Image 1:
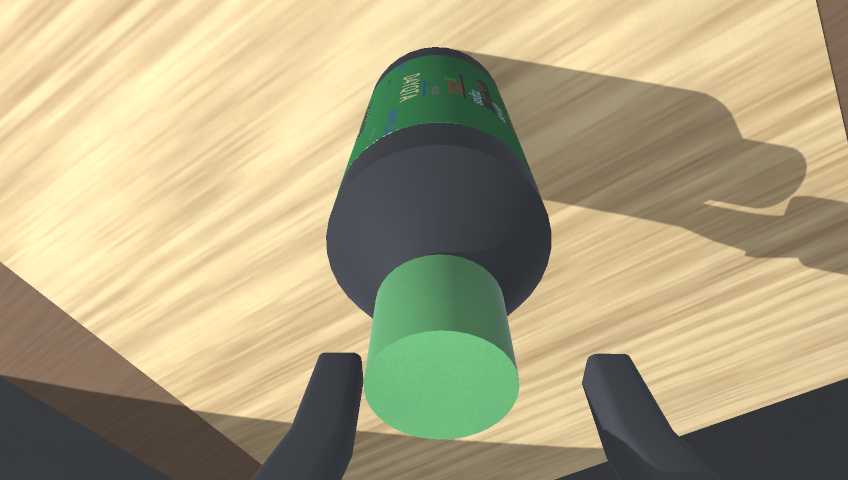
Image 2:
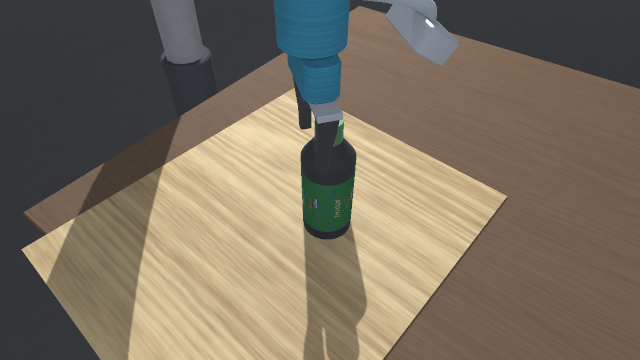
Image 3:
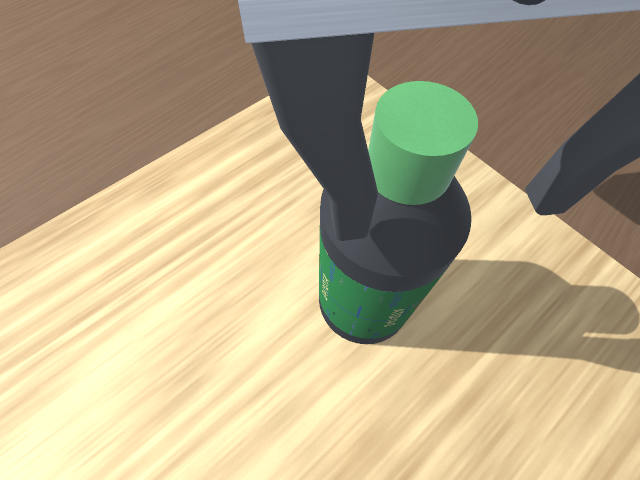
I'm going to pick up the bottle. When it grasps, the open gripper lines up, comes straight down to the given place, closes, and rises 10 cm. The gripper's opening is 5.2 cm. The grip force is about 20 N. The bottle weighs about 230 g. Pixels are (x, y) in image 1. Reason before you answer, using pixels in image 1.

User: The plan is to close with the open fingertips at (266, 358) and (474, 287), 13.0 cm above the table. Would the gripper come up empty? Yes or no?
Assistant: Way in: a finger hits the bottle at (498, 383).
Answer: Yes
